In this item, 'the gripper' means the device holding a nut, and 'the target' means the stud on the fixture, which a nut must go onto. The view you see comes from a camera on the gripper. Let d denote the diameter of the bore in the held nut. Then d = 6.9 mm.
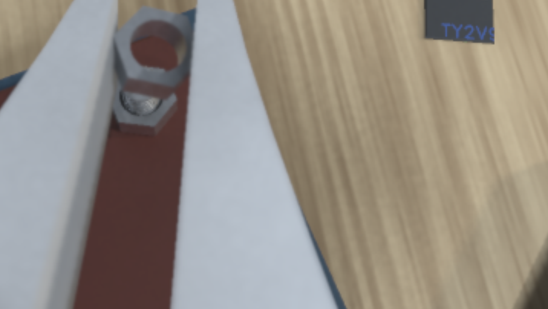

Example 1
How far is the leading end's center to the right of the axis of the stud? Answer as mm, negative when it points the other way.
1.9

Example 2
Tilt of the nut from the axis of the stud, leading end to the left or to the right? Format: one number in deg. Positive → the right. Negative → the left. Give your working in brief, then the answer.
Leading end at (151, 61)
10 mm back along its center line: (165, 29)
If it were straight, that would be at (148, 29)
The difference has a component of 17.3 px to the right
At about 8.64 px/mm, that's 17.3 / 8.64 = 2.0 mm
Its rear end leans asin(2.0 / 10) = 12° that way, so its leading end points to the left
=> -12

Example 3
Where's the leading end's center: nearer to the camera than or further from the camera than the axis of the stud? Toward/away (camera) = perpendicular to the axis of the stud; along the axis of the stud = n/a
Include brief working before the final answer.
Leading end at (151, 61), stud at (140, 83)
Gap along the axis ≈ 27.7 mm
Pushed straight on, it lands at (158, 130)
Its miss has a component of 48.9 px nearer to the camera
Scale that way ≈ 6.26 px/mm
Offset = 48.9 / 6.26 = 7.8 mm
=> nearer
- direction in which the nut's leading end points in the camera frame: [-0.29, 0.43, 0.85]
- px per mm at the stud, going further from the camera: 6.1
